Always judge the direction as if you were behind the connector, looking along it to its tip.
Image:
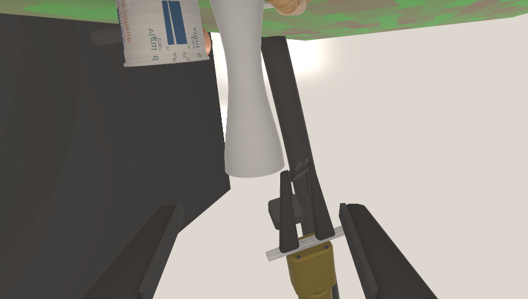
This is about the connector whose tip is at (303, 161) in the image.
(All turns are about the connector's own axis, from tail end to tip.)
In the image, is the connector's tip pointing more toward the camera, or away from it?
Toward
